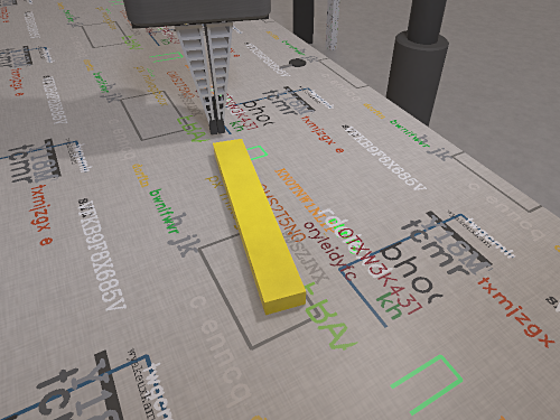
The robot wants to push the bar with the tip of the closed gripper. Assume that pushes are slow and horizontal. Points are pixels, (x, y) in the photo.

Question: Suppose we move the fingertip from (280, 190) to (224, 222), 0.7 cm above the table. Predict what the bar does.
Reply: It slides, and turns counterclockwise by about 15° (seen from above).
